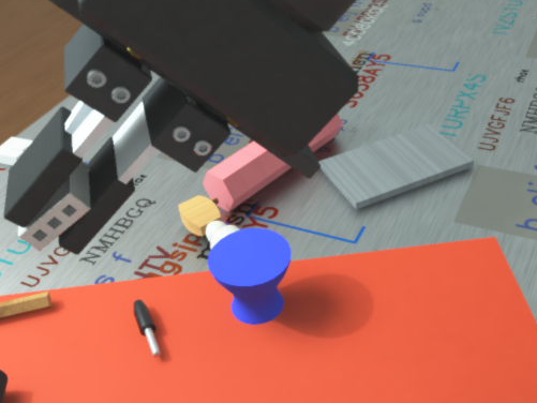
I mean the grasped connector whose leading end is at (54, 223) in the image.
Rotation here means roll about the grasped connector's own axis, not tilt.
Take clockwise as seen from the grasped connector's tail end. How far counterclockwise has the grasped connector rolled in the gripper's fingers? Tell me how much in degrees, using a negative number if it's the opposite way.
9
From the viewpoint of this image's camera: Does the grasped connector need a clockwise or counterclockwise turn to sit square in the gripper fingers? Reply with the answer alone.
Counterclockwise
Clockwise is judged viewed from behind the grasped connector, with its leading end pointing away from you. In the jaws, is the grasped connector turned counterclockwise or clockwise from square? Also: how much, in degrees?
Counterclockwise, 9 deg
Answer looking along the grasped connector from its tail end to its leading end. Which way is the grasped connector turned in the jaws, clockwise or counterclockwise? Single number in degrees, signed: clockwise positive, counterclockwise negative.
-9
